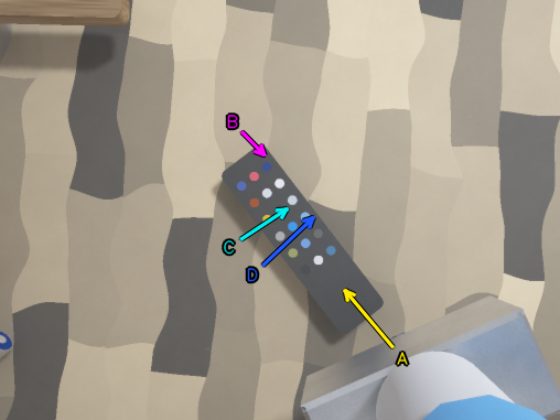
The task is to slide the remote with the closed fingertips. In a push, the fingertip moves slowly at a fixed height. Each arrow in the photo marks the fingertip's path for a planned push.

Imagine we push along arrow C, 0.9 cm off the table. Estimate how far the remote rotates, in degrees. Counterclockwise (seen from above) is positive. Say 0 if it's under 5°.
-23

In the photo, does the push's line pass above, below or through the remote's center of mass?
Above it

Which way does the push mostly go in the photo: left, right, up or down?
right

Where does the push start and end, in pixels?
From (241, 239) to (286, 209)
